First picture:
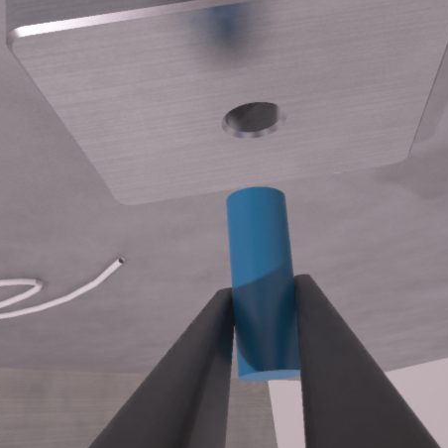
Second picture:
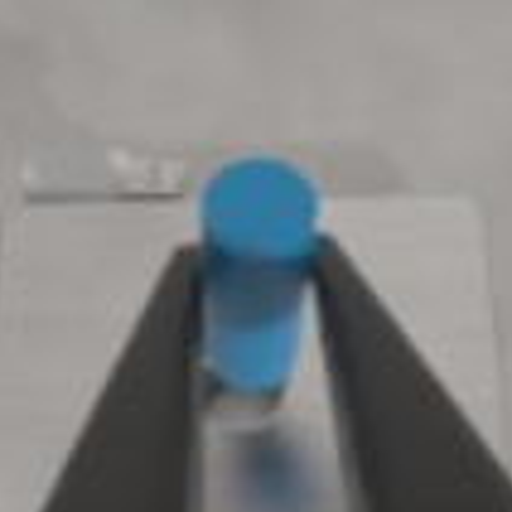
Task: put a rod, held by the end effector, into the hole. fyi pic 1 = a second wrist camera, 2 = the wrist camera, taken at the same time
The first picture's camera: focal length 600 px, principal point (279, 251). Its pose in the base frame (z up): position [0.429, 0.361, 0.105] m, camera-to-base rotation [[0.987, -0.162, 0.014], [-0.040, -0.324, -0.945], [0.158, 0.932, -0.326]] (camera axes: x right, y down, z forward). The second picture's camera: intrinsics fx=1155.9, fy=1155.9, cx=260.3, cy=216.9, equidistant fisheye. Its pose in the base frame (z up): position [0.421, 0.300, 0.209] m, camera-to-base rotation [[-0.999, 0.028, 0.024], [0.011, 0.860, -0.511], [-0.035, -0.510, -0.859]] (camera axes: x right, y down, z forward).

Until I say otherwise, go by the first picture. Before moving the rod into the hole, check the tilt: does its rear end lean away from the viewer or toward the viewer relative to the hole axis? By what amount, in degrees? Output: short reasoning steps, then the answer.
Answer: If it were straight, the rod would be seen about 66° from end-on
It's seen about 65° from end-on
Its rear end leans 66 - 65 = 1° toward the viewer, so its tip points away from the viewer
So: toward, 1°
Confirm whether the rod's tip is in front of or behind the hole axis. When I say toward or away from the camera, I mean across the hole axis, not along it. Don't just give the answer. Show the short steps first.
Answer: The first picture: tip at (255, 200), hole at (254, 121)
The second picture: tip at (252, 346), hole at (241, 387)
Let g be the gap along the axis, d the offset away from the first picture's camera, and s the offset to the right in the first picture
s ≈ -2.9 mm
In the first picture it looks 18.7 mm out along the axis: 0.85 g + 0.52 d + 0.01 s = 18.7
In the second picture it looks 6.0 mm out along the axis: 0.38 g + 0.92 d + 0.11 s = 6.0
Solving: g = 23.9 mm, d = -3.0 mm
So: in front
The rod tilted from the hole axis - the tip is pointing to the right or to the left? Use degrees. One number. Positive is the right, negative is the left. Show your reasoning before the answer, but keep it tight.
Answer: Tip at (255, 200)
30 mm back along its center line: (266, 319)
If it were straight, that would be at (274, 318)
The difference has a component of 8.3 px to the left
At about 4.37 px/mm, that's 8.3 / 4.37 = 1.9 mm
Its rear end leans asin(1.9 / 30) = 4° that way, so its tip points to the right
So: 4
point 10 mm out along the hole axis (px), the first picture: (259, 154)
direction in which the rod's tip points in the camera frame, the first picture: [-0.09, -0.94, 0.34]
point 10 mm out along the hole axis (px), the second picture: (238, 364)
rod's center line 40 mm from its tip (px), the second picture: (258, 219)
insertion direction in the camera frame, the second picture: [0.04, 0.51, 0.86]
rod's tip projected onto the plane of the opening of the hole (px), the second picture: (257, 402)
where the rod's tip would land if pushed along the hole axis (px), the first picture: (242, 116)
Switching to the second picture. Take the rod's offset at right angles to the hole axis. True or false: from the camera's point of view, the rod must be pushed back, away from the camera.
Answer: True
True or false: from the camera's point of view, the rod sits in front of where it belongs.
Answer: True
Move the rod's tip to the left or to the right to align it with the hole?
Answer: left
